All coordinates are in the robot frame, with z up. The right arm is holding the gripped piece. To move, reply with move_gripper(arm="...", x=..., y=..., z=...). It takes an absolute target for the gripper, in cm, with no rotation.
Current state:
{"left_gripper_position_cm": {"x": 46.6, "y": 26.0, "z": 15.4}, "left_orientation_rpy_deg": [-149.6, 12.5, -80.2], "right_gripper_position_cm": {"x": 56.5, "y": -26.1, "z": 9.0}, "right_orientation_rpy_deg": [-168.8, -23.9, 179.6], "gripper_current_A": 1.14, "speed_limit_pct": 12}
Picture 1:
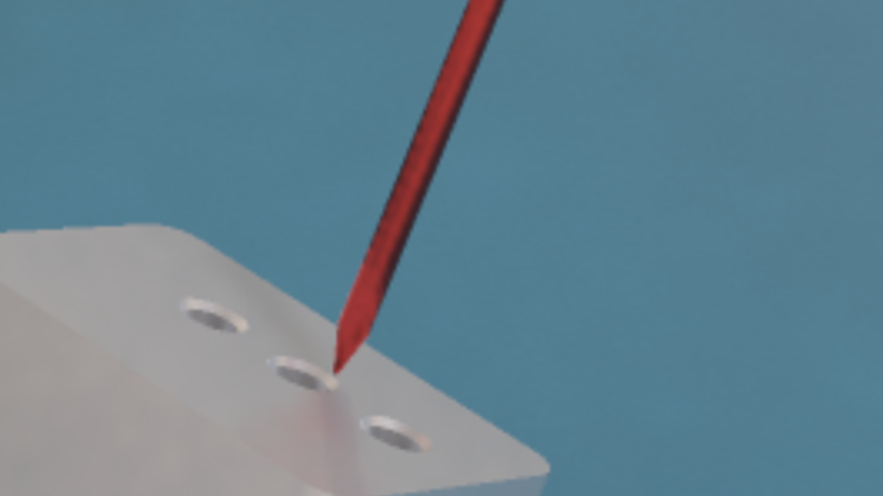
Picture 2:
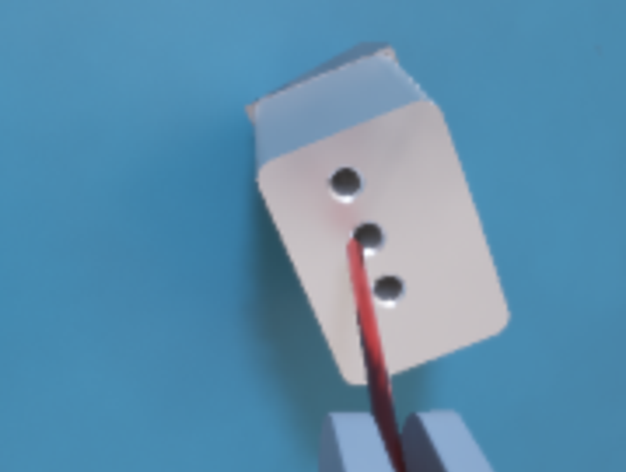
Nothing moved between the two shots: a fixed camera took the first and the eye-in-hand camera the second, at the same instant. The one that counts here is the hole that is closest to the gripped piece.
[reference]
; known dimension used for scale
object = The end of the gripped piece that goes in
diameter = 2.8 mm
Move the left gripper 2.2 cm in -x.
move_gripper(arm="left", x=44.4, y=26.0, z=15.4)
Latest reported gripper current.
1.14 A
